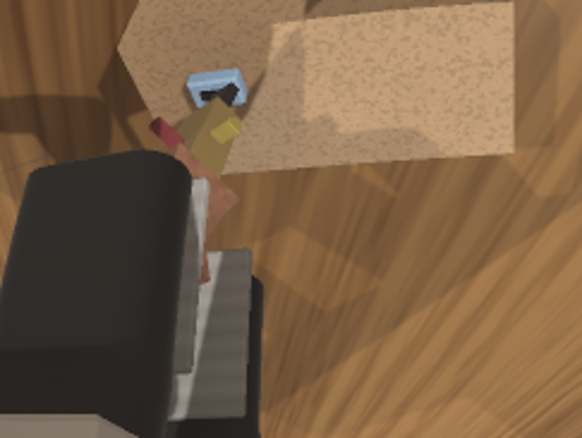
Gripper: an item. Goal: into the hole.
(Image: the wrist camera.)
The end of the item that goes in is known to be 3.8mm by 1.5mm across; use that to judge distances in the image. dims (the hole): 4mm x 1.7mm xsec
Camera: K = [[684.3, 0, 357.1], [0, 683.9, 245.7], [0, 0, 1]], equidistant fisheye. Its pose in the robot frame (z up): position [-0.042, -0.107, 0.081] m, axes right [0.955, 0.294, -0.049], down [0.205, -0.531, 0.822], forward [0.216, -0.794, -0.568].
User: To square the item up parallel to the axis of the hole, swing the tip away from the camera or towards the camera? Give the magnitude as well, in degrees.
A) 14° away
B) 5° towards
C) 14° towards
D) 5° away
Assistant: B

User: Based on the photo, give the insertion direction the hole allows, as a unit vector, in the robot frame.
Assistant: [0.00, 0.00, -1.00]

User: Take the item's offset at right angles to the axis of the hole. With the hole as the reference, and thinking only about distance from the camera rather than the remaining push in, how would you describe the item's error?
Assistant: Closer to the camera than the target

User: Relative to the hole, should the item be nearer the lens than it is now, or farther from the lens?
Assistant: Farther

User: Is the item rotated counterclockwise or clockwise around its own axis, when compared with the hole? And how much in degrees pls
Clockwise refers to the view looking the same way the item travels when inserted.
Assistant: Hard to tell from this view: somewhere between 7° counterclockwise and 35° counterclockwise. A closer look or another angle would help.

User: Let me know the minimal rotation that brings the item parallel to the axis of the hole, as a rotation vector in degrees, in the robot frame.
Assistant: [5, 7, 0]

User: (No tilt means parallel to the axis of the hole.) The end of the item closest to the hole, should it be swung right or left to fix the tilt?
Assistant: It should be swung left.

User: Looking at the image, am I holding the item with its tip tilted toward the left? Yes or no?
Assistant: No

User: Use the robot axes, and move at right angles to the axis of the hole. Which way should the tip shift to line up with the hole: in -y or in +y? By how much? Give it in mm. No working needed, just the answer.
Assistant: -y, 1.4 mm

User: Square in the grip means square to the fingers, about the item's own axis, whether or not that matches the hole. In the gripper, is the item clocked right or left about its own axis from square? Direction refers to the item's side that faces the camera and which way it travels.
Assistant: Left

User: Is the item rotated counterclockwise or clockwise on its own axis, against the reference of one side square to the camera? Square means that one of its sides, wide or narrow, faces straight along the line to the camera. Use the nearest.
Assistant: Clockwise

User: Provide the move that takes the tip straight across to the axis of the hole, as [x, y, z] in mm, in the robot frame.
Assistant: [-1.3, -1.4, 0.0]
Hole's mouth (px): (215, 95)
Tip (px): (226, 91)
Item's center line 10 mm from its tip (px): (202, 139)
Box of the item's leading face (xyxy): [212, 81, 240, 101]
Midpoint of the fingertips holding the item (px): (158, 225)
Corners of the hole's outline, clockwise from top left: (199, 92), (227, 88), (231, 98), (203, 101)

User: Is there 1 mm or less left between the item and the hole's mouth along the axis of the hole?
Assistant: Yes
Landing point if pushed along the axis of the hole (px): (226, 90)
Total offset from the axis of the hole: 1.9 mm
